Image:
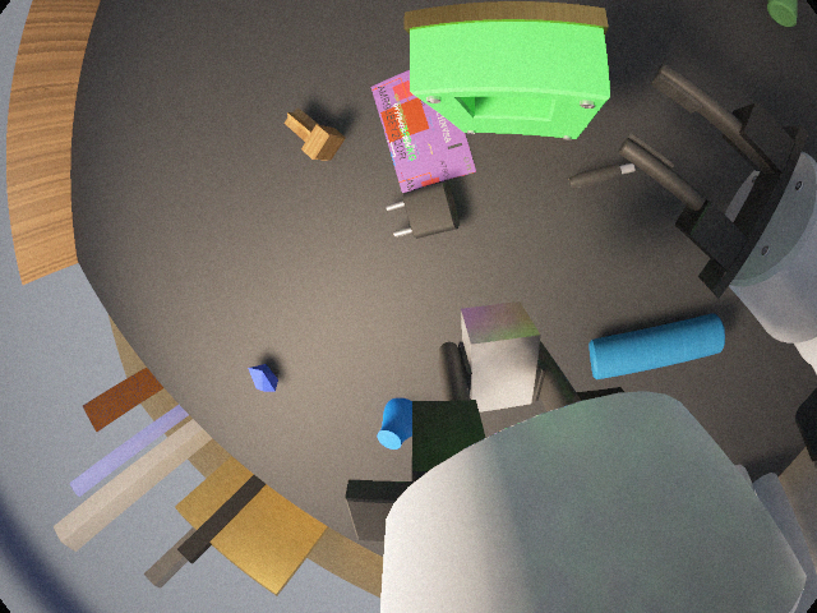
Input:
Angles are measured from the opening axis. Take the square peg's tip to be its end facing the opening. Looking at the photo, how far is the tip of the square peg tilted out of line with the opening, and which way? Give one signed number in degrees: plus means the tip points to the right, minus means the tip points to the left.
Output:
-5°
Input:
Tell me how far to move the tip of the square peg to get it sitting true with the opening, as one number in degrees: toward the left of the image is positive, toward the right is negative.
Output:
-5°
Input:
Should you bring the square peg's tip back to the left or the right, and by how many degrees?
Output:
The right, 5°
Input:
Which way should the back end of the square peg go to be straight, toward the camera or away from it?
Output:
Toward the camera, by 9°.
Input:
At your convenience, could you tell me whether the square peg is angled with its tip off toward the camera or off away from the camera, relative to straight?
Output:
Toward
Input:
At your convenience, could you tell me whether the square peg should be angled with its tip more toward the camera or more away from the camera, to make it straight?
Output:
Away
